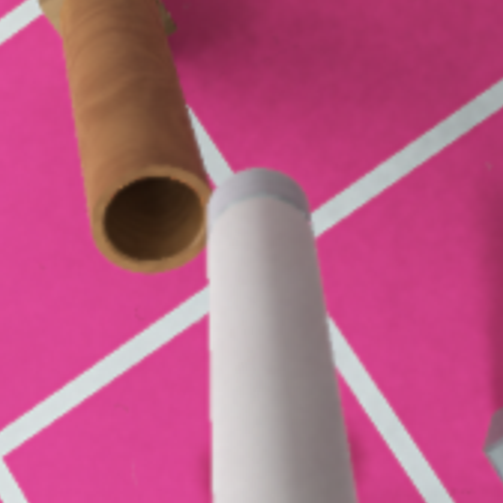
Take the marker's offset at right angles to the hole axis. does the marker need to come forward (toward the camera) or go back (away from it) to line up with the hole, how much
back, 5.3 mm

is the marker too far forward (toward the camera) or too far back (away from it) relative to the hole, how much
too far forward, 5.3 mm

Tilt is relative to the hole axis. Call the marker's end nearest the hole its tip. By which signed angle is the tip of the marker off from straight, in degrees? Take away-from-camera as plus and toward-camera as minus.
+7°

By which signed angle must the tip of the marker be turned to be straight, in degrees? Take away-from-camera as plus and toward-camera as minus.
-7°

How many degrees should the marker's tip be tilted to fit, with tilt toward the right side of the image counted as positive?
-7°

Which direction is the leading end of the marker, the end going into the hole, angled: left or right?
right

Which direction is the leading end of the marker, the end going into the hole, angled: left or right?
right

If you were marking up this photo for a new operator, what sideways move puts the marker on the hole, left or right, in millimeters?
Left, 13.0 mm
